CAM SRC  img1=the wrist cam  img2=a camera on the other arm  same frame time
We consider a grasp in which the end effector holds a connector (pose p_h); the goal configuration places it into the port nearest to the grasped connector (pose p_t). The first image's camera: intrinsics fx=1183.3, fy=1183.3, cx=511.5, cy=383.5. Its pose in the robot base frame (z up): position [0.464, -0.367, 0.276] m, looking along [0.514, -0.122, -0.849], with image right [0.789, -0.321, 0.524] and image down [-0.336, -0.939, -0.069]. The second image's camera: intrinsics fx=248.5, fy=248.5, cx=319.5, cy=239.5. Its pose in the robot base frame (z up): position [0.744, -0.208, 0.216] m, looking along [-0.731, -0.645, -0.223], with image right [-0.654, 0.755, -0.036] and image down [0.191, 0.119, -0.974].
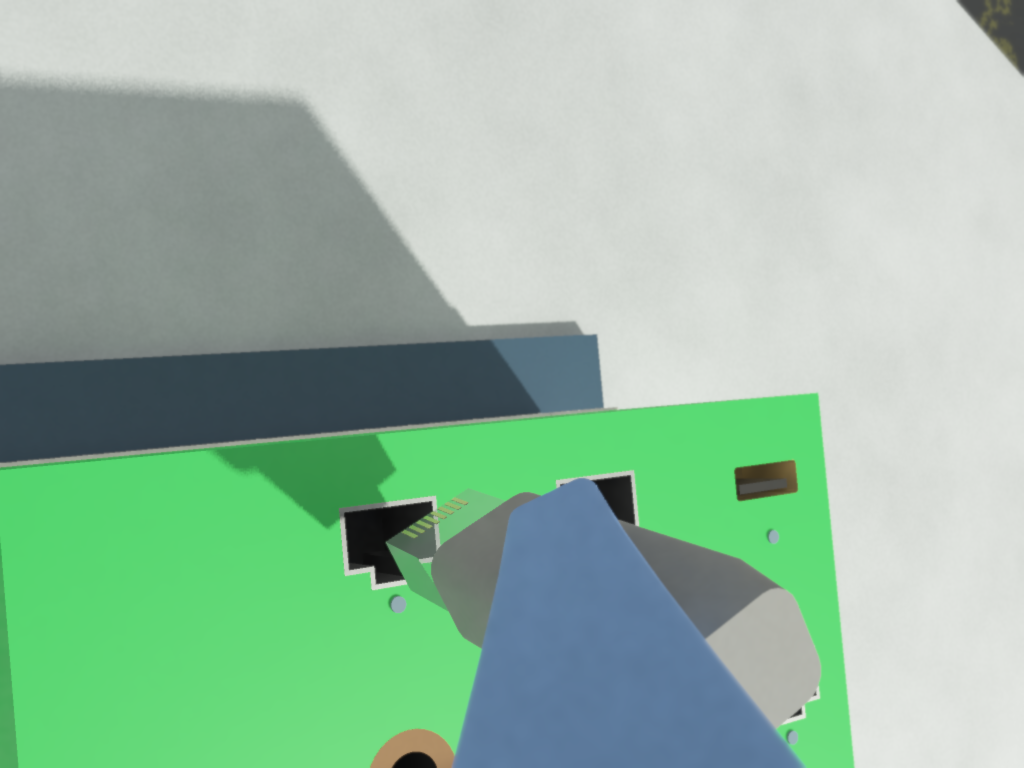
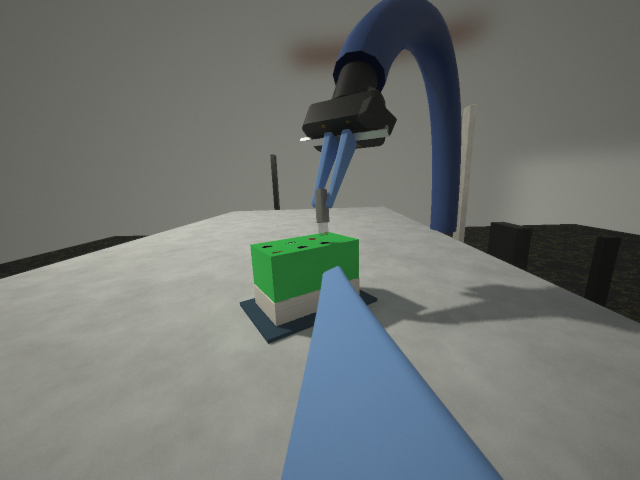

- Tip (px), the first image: [438, 538]
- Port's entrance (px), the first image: [391, 534]
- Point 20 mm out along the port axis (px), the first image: [473, 542]
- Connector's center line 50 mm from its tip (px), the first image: [713, 661]
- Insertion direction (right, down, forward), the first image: [-0.52, 0.07, 0.85]
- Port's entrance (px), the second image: [325, 243]
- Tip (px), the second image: [323, 235]
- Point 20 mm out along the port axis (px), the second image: [324, 226]
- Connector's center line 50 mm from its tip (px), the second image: [321, 193]
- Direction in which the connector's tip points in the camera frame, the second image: [0.06, 1.00, 0.07]
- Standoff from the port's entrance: 0.99 cm
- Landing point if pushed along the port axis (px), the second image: [324, 243]
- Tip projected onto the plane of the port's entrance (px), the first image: [400, 534]
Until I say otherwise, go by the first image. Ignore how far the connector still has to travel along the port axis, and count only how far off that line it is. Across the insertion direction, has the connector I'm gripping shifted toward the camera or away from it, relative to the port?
It has shifted away from the camera.
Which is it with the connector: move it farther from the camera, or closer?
Move it closer to the camera, 1.2 mm.
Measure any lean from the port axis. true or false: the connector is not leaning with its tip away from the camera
false
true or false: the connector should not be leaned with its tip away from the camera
true
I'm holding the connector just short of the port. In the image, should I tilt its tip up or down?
Down
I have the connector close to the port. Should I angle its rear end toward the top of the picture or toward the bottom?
Top
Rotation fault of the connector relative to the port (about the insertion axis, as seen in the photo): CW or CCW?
CCW
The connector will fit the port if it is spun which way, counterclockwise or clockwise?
clockwise
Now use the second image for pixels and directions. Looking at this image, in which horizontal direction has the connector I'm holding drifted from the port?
To the left.
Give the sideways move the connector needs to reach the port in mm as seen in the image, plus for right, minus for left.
+1.1 mm
